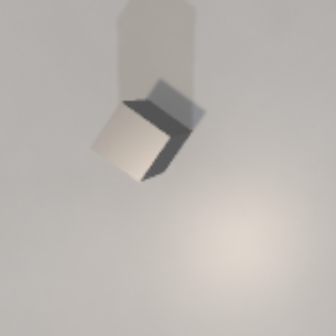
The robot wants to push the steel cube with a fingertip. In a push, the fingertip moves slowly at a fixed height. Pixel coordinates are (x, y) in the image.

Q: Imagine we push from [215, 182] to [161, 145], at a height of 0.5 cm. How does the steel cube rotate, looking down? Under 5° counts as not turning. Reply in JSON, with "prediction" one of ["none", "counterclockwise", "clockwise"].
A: {"prediction": "none"}
